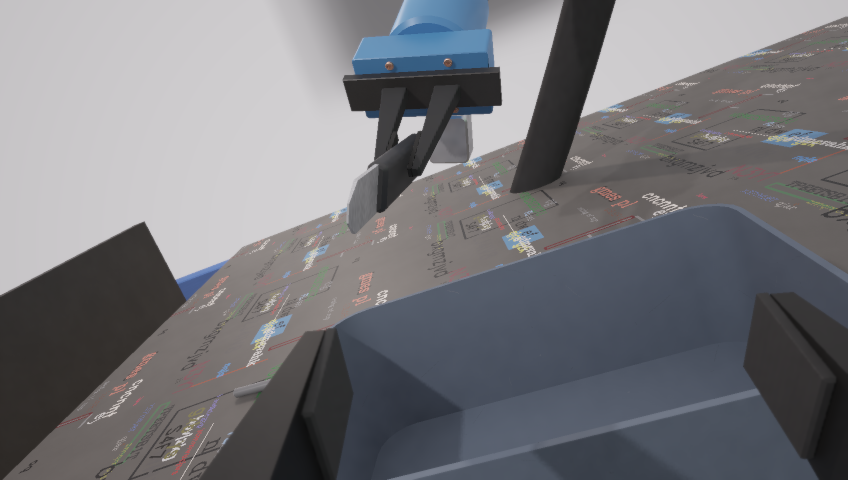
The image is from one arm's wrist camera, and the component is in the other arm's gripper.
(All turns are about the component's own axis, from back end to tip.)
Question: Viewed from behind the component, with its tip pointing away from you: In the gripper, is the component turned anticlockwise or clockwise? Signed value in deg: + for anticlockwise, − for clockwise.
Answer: +8

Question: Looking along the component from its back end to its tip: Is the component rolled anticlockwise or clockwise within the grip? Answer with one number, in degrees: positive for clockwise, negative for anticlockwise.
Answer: -8

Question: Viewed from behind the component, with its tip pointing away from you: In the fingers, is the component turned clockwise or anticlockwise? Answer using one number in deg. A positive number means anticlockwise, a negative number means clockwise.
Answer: +8
